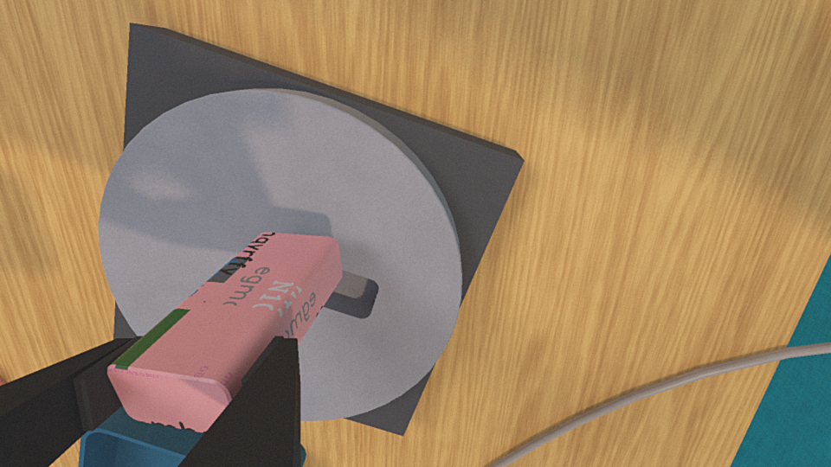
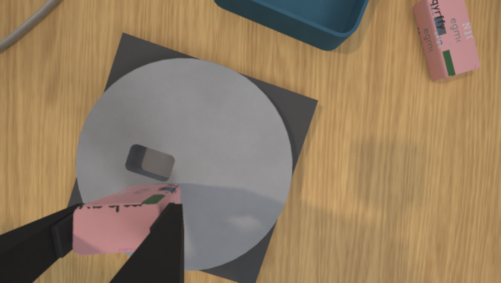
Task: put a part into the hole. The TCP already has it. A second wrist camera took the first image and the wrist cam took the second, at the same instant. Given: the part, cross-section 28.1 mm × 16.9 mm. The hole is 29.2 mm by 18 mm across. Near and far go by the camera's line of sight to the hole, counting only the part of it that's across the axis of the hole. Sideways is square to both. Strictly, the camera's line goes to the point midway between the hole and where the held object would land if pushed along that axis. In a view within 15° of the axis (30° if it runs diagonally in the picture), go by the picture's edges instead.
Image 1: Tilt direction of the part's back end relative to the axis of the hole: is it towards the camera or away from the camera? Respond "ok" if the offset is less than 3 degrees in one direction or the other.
away
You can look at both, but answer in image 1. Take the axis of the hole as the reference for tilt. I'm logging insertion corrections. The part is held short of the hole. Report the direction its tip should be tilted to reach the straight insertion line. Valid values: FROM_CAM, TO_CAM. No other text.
FROM_CAM
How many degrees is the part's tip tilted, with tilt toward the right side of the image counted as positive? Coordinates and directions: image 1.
3.3°
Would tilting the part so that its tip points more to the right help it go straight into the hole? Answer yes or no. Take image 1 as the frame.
no
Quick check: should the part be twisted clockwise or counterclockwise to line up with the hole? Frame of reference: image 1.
clockwise
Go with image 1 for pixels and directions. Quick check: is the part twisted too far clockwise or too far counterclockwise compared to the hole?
counterclockwise
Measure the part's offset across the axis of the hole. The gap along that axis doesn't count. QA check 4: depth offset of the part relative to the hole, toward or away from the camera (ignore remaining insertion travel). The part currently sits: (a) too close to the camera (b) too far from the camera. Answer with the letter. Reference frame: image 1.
a
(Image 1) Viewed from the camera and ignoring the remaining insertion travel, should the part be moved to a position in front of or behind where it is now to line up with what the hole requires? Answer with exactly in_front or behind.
behind
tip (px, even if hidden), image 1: x=301, y=256
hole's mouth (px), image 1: x=337, y=290
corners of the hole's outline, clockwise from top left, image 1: x=305, y=258, x=381, y=282, x=368, y=321, x=295, y=298
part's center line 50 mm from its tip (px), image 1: x=205, y=366
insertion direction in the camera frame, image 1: [0.07, -0.37, 0.93]
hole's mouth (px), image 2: x=150, y=163
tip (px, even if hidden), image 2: x=156, y=198
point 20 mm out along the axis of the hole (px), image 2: x=136, y=167
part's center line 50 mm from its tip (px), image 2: x=127, y=220
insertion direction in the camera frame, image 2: [-0.04, -0.04, 1.00]
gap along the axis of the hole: 12 mm
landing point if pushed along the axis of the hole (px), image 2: x=162, y=193
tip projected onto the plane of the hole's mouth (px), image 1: x=312, y=241
